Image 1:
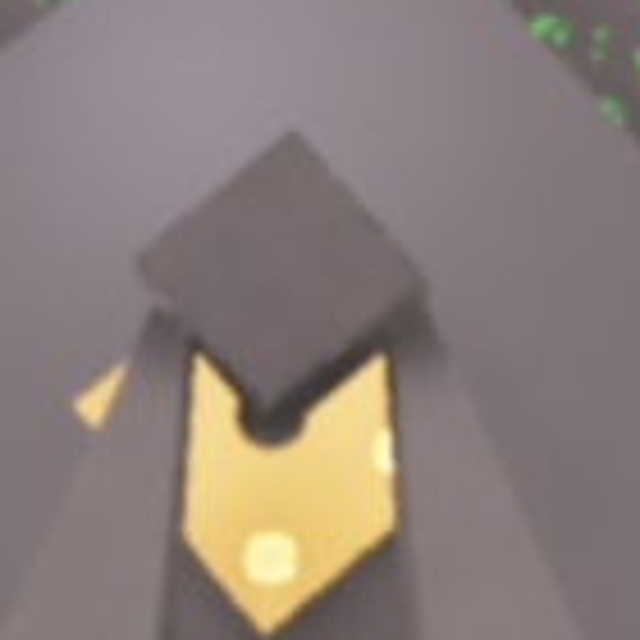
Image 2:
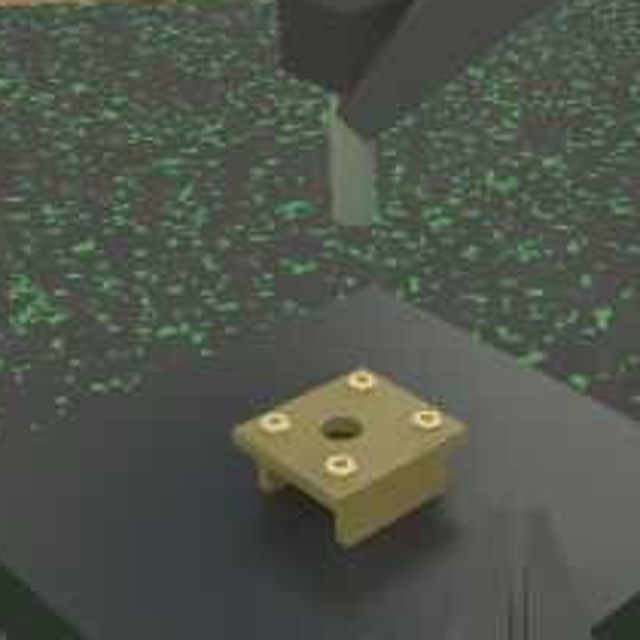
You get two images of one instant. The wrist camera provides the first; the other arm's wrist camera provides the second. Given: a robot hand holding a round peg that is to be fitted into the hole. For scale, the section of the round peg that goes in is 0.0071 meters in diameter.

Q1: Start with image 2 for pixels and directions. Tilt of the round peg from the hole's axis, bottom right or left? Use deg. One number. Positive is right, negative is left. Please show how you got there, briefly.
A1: Bottom at [354, 222]
30 mm back along its center line: [350, 39]
If it were straight, that would be at [350, 37]
The difference has a component of 0.0 px left
At about 6.72 px/mm, that's 0.0 / 6.72 = 0.0 mm
Its top leans asin(0.0 / 30) = 0° that way
So: 0

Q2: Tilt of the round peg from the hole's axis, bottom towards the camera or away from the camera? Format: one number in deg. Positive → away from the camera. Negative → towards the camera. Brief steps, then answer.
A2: Bottom at [354, 222]
30 mm back along its center line: [350, 39]
If it were straight, that would be at [350, 37]
The difference has a component of 2.6 px towards the camera
At about 2.17 px/mm, that's 2.6 / 2.17 = 1.2 mm
Its top leans asin(1.2 / 30) = 2° that way, so its bottom points away from the camera
So: +2

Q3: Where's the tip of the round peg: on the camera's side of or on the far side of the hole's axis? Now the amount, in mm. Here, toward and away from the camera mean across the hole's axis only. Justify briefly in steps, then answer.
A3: Bottom at [354, 222], hole at [341, 427]
Gap along the axis ≈ 39.2 mm
Pushed straight in, it lands at [358, 418]
Its miss has a component of 8.5 px away from the camera
Scale that way ≈ 3.07 px/mm
Offset = 8.5 / 3.07 = 2.8 mm
So: Far side, 2.8 mm

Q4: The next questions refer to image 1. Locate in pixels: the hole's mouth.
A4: [271, 413]

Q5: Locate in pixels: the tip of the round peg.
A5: [298, 371]

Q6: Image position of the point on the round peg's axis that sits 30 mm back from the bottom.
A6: [284, 293]

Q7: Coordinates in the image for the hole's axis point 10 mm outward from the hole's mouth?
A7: [270, 396]

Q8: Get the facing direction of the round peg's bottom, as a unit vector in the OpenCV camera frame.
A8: [0.04, 0.23, 0.97]

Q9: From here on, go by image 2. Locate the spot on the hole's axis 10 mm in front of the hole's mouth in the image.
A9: [340, 381]

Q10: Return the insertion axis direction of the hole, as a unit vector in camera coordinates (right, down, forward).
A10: [-0.06, 0.78, 0.62]

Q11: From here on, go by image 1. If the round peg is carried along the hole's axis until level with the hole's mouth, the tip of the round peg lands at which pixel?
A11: [296, 442]

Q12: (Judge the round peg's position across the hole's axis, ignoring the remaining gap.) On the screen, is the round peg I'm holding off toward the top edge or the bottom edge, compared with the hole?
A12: bottom

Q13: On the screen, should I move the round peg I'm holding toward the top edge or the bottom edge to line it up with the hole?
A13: top
